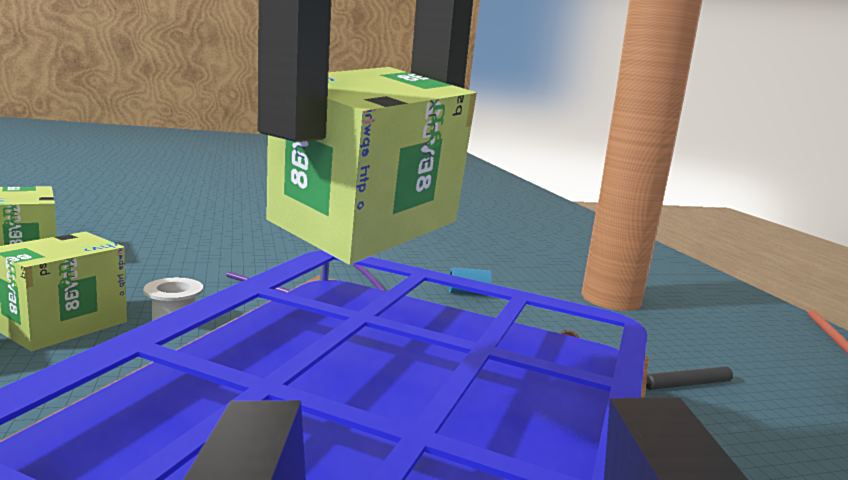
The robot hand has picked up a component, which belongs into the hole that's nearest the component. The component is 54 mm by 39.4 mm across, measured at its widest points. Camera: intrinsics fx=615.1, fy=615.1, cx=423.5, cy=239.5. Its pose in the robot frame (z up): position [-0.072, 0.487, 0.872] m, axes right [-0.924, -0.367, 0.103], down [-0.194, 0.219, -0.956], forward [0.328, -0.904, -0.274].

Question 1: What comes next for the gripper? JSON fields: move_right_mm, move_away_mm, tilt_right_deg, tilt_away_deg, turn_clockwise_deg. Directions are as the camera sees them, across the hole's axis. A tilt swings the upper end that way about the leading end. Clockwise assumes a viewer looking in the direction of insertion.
{"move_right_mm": 11.5, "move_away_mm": -5.8, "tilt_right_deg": -1, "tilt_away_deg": 10, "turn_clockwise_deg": -17}
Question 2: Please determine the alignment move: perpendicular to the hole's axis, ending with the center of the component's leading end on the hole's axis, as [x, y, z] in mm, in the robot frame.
[-12.8, 0.5, 0.0]
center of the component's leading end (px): (365,220)
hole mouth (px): (385,365)
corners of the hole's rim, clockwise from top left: (282,384), (365,321), (471,349), (411,425)
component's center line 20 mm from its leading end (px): (370,166)
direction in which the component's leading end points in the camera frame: [-0.13, 0.89, 0.43]
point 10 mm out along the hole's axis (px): (387,340)
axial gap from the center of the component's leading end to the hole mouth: 5.2 cm
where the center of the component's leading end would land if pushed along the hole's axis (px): (354,355)
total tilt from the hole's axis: 10°
